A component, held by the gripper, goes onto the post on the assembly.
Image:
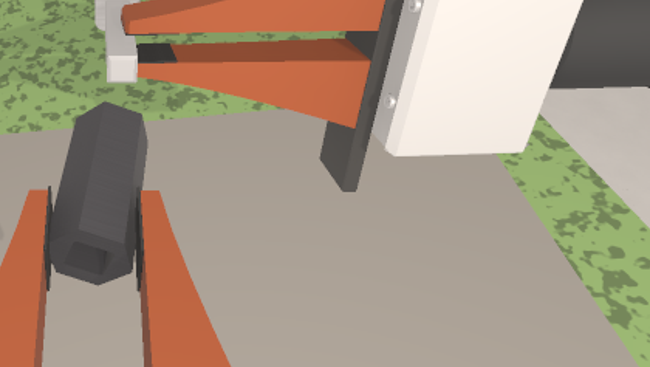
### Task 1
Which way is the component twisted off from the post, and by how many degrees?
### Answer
Clockwise, 19°
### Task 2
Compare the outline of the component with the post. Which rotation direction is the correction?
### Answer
Counterclockwise
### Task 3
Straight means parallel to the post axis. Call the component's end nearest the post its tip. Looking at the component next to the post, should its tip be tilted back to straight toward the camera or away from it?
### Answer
Its tip should be tilted back away from the camera.
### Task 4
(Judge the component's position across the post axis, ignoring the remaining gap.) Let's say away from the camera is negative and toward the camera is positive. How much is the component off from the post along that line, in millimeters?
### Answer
-6.0 mm
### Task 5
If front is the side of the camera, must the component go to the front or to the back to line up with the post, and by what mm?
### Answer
To the front, 6.0 mm.
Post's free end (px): [122, 70]
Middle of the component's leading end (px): [112, 129]
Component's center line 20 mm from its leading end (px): [102, 181]
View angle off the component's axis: 44°
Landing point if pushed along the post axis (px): [110, 89]
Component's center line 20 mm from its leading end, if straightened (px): [114, 168]
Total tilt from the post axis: 16°
